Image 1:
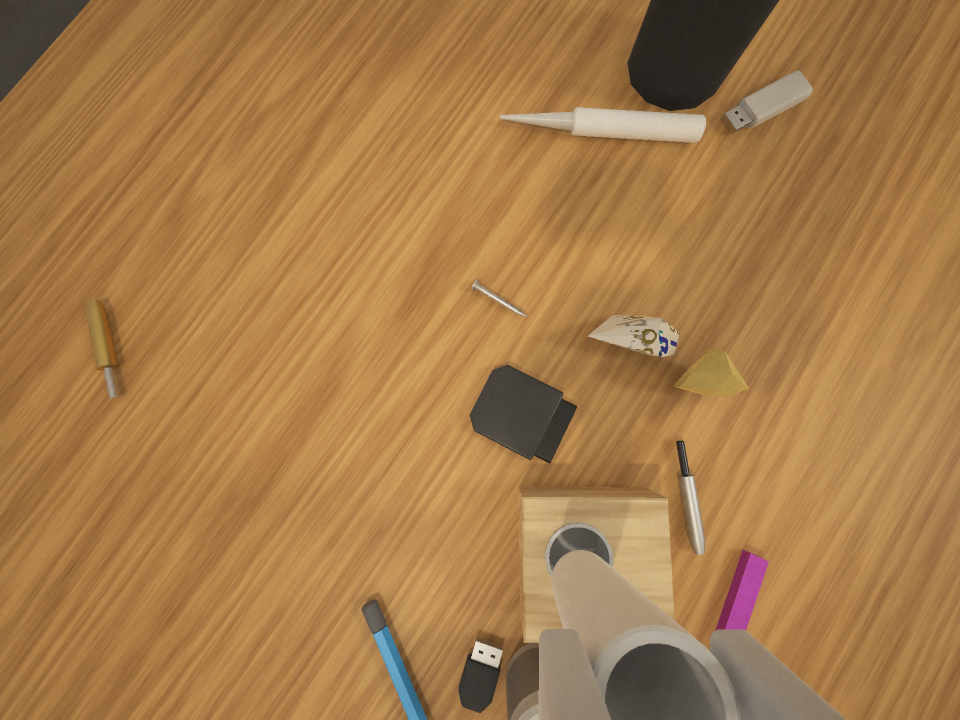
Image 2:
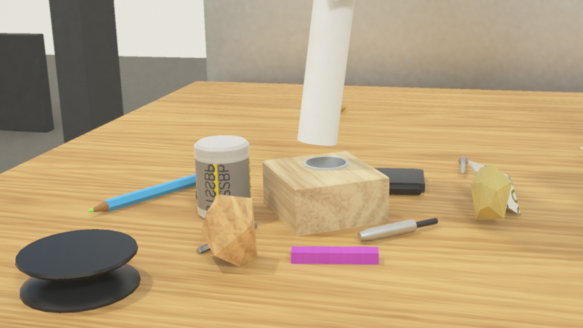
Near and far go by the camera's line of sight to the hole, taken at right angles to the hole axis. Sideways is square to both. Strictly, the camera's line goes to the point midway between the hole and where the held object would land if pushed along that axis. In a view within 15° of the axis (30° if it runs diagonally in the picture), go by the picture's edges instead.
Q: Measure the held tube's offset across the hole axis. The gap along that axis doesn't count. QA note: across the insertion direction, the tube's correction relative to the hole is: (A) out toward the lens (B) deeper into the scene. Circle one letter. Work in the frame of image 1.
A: A
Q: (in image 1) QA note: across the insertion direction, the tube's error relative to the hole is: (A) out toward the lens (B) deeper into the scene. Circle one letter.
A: B
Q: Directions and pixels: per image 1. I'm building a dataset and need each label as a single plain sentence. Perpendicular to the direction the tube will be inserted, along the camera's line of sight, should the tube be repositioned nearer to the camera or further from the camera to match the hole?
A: It should be repositioned nearer to the camera.
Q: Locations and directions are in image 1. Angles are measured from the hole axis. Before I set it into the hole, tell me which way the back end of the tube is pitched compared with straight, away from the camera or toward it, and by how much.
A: Toward the camera by 10°
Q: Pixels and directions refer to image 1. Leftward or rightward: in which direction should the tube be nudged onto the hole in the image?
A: Rightward
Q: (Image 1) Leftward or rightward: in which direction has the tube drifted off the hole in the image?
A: Leftward
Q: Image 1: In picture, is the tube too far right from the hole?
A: No
